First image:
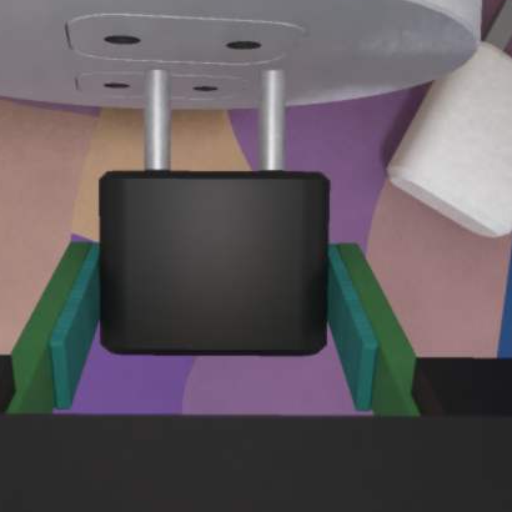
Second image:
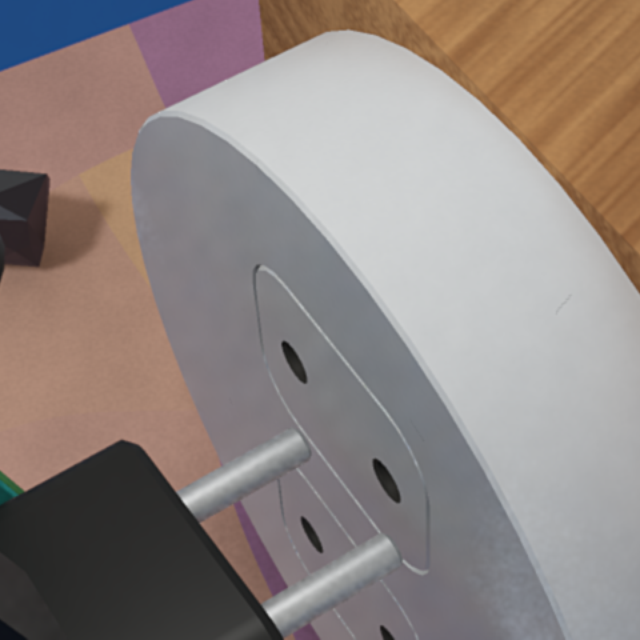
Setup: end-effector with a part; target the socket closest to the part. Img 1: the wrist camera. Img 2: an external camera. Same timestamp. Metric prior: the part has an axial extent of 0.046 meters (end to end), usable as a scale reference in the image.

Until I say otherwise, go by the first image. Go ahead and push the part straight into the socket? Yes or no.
No. Twist the part 9 degrees clockwise, as seen from its tail end. Shift the part 5 mm left and 6 mm to the near side. Then slide it straight in.

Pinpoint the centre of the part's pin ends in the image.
(214, 69)

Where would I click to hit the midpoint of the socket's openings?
(183, 42)

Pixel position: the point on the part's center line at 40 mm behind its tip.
(213, 310)

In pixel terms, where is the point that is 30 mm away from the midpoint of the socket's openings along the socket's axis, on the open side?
(183, 235)

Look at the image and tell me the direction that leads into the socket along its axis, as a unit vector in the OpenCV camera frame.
[0.01, -1.00, -0.09]

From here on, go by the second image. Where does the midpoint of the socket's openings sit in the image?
(339, 420)

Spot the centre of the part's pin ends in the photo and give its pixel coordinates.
(347, 493)

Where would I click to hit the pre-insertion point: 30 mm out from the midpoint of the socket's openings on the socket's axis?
(101, 554)

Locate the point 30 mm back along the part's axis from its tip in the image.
(109, 631)

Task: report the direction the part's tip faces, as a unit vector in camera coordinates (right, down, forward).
[0.83, -0.44, 0.33]

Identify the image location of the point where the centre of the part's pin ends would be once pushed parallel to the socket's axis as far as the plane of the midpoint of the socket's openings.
(368, 481)

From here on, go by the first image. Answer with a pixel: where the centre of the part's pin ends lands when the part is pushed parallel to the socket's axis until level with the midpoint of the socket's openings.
(215, 51)
